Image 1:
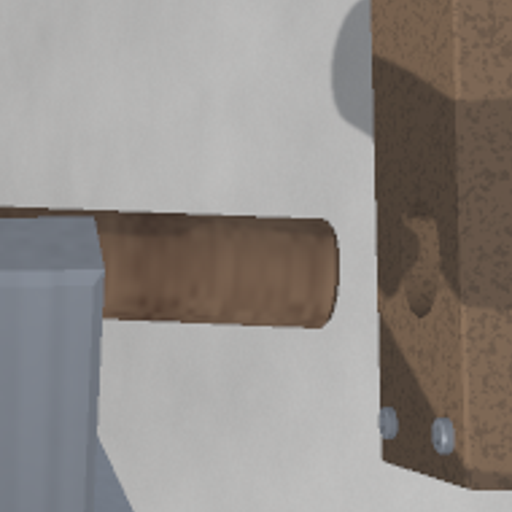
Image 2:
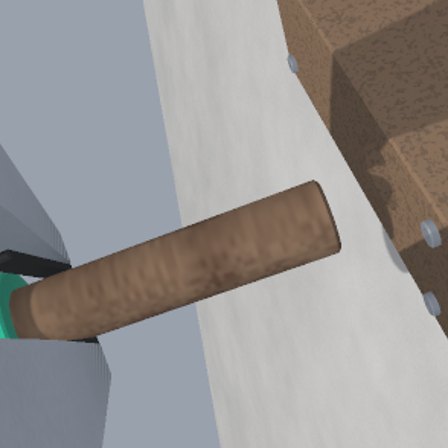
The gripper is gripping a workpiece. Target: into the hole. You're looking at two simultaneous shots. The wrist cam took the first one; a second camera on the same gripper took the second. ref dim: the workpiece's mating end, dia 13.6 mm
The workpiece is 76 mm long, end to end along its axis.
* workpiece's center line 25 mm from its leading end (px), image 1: (123, 265)
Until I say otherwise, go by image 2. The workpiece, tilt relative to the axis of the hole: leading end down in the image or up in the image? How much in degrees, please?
down, 2°
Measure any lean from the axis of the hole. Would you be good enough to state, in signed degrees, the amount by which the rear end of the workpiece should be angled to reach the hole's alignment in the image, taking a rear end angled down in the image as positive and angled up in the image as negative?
+2°
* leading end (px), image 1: (326, 274)
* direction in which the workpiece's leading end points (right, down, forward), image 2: [0.93, -0.33, -0.19]
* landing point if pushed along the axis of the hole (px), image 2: (384, 193)
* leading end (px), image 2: (329, 215)
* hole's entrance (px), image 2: (379, 171)
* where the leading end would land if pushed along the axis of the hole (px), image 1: (408, 273)
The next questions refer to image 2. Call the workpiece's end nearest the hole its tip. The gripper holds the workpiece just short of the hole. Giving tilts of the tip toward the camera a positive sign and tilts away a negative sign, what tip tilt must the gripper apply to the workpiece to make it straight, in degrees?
-2°
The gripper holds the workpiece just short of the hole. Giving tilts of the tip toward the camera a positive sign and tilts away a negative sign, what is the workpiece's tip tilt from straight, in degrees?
+2°
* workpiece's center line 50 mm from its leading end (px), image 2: (71, 306)
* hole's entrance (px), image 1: (419, 259)
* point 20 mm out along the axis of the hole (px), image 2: (267, 216)
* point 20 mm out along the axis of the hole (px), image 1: (251, 260)
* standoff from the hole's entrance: 10.0 mm
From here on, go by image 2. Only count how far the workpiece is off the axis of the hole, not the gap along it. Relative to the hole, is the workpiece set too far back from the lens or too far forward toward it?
Too far back from the lens, 2.3 mm.
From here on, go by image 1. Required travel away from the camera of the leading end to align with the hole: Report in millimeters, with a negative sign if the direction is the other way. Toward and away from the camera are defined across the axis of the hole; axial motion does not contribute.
-4.1
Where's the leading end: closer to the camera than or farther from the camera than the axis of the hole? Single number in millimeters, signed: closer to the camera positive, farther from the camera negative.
-4.1
